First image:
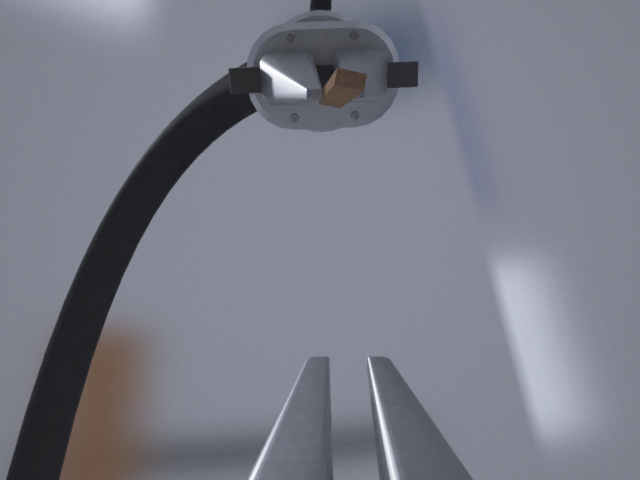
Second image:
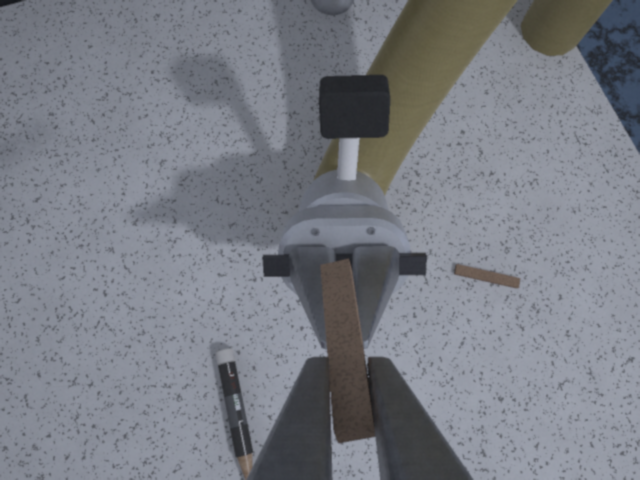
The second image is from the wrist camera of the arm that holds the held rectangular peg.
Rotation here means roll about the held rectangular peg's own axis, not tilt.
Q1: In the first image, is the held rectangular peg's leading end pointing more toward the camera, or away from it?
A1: toward

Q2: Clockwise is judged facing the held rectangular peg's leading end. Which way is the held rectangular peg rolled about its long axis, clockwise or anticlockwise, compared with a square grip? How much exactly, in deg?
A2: clockwise, 13°

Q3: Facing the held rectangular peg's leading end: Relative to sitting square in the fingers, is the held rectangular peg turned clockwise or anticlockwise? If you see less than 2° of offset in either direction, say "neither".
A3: clockwise
